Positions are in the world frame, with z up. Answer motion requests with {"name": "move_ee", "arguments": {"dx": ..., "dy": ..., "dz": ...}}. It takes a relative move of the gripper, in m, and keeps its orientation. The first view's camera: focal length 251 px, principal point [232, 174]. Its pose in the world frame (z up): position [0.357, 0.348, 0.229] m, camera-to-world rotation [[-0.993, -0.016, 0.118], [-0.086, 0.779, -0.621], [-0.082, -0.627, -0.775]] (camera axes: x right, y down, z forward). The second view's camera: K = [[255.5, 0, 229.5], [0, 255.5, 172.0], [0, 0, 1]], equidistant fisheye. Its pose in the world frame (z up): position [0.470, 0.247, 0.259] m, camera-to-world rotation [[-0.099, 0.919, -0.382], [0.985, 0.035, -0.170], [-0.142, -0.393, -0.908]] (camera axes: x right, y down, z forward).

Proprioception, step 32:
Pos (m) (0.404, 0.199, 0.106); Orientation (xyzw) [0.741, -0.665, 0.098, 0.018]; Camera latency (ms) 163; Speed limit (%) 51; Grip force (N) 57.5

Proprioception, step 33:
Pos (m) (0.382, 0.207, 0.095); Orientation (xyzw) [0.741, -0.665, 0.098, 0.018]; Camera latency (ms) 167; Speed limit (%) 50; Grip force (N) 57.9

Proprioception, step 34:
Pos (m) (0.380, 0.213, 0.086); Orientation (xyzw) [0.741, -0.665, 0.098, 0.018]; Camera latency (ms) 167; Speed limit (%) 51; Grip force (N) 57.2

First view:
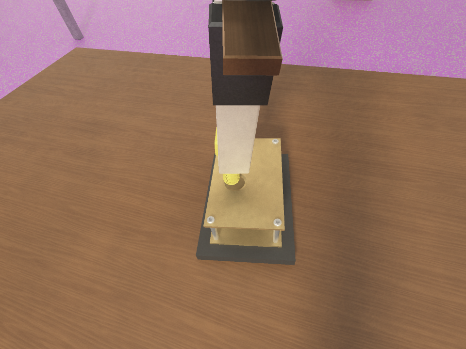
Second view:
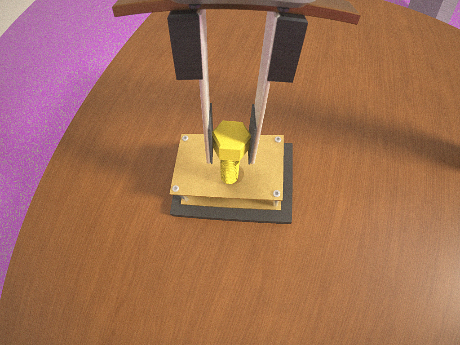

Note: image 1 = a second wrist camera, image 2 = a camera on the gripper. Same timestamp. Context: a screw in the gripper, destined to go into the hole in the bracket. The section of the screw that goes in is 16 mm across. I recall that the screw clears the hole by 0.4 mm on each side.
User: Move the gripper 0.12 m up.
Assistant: {"name": "move_ee", "arguments": {"dx": 0.000, "dy": 0.000, "dz": 0.120}}
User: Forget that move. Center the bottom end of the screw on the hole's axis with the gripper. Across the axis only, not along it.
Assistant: {"name": "move_ee", "arguments": {"dx": -0.004, "dy": 0.002, "dz": 0.000}}
